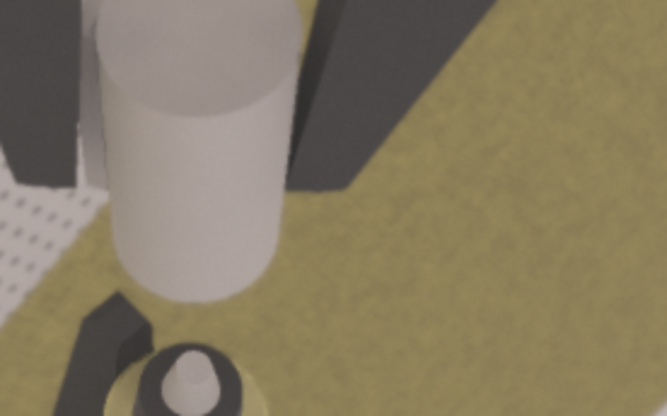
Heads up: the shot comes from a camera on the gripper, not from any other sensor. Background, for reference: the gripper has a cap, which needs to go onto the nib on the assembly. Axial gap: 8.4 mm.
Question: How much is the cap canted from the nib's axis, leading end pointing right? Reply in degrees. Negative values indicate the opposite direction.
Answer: 3

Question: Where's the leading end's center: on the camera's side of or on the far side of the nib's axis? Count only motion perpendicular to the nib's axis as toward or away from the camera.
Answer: Far side

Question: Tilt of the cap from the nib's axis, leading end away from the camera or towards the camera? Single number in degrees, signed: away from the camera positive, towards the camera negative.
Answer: -1

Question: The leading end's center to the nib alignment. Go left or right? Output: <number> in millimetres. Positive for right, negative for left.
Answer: 1.9

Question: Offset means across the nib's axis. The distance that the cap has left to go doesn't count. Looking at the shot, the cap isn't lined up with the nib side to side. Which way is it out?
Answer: Left

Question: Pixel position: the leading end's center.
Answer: x=194, y=229

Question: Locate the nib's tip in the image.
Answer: x=193, y=367

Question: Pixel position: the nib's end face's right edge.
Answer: x=211, y=370

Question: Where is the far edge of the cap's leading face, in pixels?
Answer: x=204, y=159

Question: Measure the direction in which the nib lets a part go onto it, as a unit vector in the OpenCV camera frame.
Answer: [0.03, 0.42, 0.91]

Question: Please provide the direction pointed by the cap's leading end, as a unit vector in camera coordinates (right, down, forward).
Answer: [0.08, 0.44, 0.90]

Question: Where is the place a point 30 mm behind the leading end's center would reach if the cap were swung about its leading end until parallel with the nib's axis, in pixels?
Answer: x=212, y=79

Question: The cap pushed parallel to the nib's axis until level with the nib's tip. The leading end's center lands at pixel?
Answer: x=190, y=263

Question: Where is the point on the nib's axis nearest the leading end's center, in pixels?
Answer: x=198, y=338

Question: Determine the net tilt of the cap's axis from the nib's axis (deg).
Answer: 3 deg
